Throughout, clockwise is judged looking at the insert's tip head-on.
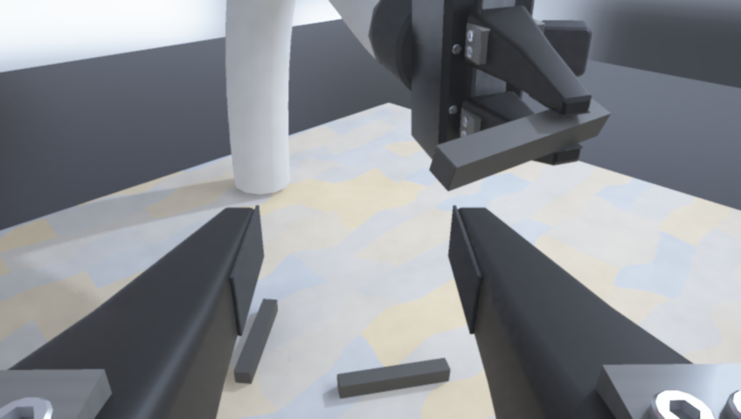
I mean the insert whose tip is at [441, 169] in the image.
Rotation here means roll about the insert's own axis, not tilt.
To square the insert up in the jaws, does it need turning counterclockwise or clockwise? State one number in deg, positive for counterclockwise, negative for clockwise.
19
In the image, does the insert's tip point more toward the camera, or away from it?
toward
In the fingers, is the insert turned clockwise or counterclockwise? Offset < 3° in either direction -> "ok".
clockwise
